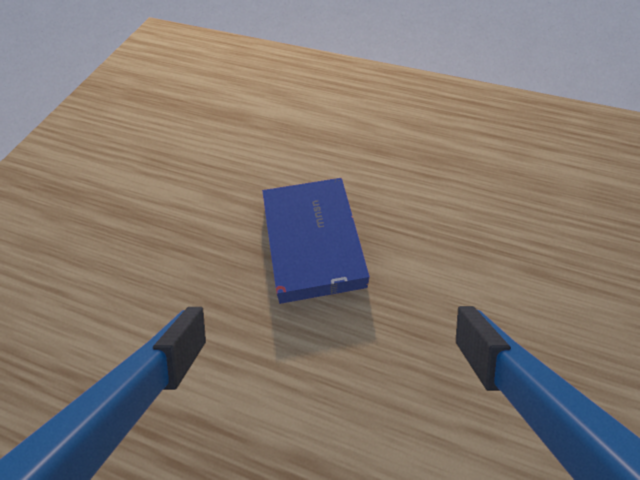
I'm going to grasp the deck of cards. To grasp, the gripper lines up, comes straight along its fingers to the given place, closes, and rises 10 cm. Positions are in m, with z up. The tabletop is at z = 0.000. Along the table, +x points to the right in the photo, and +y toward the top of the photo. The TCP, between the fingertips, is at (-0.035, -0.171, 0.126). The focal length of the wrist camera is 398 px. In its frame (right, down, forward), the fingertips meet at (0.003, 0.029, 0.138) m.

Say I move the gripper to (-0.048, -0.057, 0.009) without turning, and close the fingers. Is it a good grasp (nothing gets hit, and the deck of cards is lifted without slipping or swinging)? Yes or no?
Yes
